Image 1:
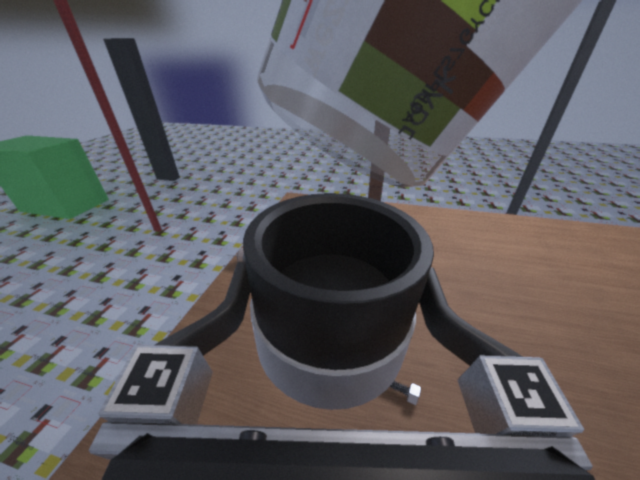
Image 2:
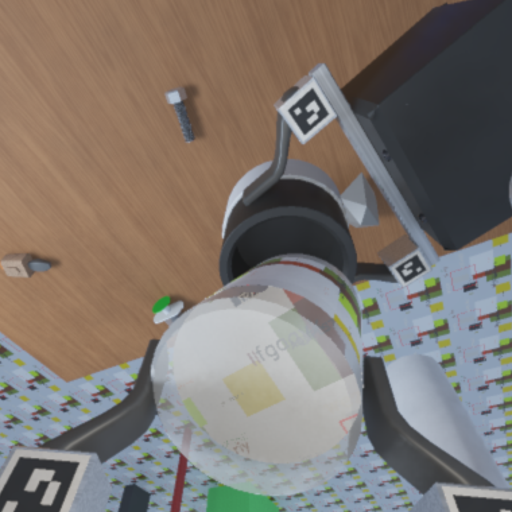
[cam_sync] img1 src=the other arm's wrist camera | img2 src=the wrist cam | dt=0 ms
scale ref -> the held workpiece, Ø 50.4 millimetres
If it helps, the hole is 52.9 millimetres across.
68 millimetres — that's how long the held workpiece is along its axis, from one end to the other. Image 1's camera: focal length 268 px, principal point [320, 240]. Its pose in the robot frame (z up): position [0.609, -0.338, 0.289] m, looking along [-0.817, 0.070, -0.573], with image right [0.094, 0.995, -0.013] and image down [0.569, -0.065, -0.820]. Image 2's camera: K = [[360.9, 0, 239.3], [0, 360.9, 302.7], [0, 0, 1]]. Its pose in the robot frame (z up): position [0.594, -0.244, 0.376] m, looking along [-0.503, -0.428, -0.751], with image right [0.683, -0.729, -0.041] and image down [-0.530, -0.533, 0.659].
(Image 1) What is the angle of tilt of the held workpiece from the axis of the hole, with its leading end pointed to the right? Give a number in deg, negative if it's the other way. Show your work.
Leading end at [344, 132]
20 mm back along its center line: [390, 53]
If it were straight, that would be at [351, 40]
The difference has a component of 40.0 px to the right
At about 4.41 px/mm, that's 40.0 / 4.41 = 9.1 mm
Its rear end leans asin(9.1 / 20) = 27° that way, so its leading end points to the left
Answer: -27
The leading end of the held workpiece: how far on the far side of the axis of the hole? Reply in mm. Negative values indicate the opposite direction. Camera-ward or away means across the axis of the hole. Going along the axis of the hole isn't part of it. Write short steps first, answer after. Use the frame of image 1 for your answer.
Image 1: leading end at [344, 132], hole at [337, 232]
Image 2: leading end at [295, 316], hole at [286, 270]
Let g be the gap along the axis, d the offset away from image 1's camera, and s the offset to the right in image 1
s ≈ 0.0 mm
In image 1 it looks 26.9 mm out along the axis: 0.84 g + 0.54 d = 26.9
In image 2 it looks 2.4 mm across the axis (right is positive): -0.88 d - 0.48 s = 2.4
Solving: g = 33.8 mm, d = -2.7 mm
Answer: -2.7
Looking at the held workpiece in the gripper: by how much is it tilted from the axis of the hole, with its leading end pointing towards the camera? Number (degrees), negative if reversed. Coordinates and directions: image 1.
-1
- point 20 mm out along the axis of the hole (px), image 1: [341, 177]
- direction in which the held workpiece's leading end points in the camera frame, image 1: [-0.47, 0.69, 0.55]
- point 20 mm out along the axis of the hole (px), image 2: [288, 297]
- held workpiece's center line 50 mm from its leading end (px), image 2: [264, 371]
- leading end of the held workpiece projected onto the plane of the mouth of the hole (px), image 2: [291, 268]
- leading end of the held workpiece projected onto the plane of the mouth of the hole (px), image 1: [337, 236]
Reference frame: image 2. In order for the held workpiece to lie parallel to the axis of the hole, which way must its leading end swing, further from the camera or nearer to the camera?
nearer
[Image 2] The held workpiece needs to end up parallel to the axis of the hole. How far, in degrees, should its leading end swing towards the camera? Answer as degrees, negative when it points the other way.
+25
